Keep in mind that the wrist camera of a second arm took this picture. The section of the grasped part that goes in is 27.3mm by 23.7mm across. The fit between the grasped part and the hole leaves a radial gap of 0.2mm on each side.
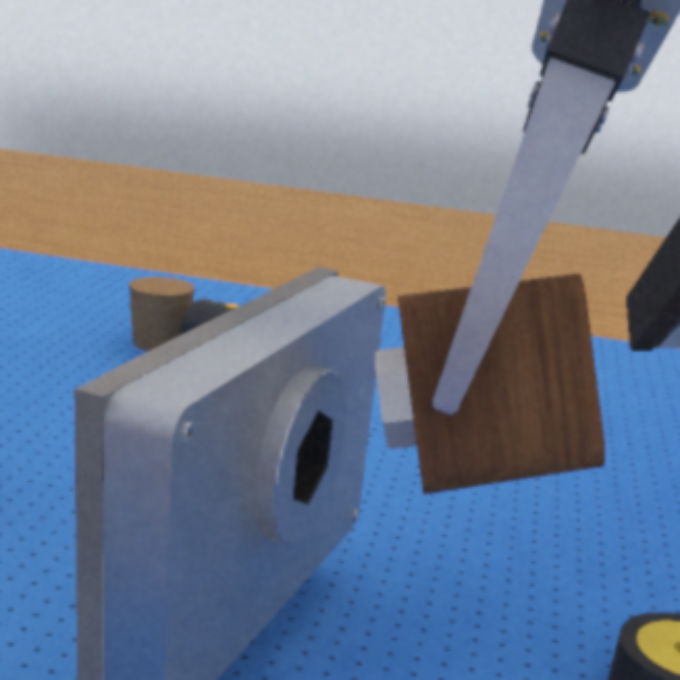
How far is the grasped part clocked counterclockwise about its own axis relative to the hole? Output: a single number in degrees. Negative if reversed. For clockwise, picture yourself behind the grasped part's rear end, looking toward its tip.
-22
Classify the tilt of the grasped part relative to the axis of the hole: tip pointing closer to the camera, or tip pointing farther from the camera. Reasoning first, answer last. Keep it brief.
If it were straight, the grasped part would be seen about 74° from end-on
It's seen about 88° from end-on
Its rear end leans 88 - 74 = 14° farther from the camera, so its tip points closer to the camera
Final answer: Closer
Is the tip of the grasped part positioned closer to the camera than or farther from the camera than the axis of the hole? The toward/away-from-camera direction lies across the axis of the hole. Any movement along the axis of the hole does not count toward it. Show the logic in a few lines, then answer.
Tip at [381, 400], hole at [313, 458]
Gap along the axis ≈ 13.6 mm
Pushed straight in, it lands at [335, 389]
Its miss has a component of 4.2 px farther from the camera
Scale that way ≈ 1.17 px/mm
Offset = 4.2 / 1.17 = 3.6 mm
Final answer: Farther
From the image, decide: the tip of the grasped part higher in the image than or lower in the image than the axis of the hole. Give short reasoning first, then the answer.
Tip at [381, 400], hole at [313, 458]
Gap along the axis ≈ 13.6 mm
Pushed straight in, it lands at [335, 389]
Its miss has a component of 72.4 px up in the image
Scale that way ≈ 3.62 px/mm
Offset = 72.4 / 3.62 = 20.0 mm
Final answer: Higher
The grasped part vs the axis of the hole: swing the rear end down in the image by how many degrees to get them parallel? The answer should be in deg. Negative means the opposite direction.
22
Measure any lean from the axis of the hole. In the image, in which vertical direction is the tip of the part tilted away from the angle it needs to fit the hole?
Down
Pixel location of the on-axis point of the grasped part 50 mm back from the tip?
[565, 374]
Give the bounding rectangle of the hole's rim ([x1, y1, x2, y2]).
[294, 413, 331, 502]
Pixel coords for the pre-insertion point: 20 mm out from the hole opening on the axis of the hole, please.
[381, 476]
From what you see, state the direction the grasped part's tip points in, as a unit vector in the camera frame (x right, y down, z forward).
[-0.99, 0.13, 0.11]
